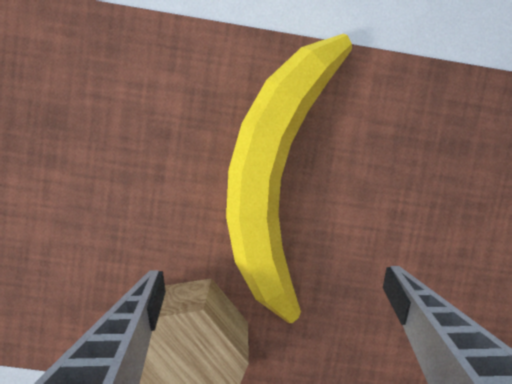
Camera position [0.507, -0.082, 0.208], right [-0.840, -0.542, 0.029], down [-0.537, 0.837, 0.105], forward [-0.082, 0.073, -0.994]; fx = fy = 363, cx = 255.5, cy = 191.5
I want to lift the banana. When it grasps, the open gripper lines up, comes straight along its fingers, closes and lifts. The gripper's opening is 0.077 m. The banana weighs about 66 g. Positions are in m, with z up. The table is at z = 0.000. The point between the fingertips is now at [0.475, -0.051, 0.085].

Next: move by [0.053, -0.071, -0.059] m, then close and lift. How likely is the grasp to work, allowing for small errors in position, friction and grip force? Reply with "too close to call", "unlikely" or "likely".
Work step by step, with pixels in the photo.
Open fingertips: [175, 60] and [333, 60]
Their height above the table: 0.027 m
Way in: clear.
Between the pads: nothing. They close 0.003 m short of it.
Answer: unlikely

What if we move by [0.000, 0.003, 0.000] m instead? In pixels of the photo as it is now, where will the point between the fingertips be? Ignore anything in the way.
[271, 287]

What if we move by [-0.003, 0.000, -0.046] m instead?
[272, 249]

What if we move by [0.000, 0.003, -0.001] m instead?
[270, 285]
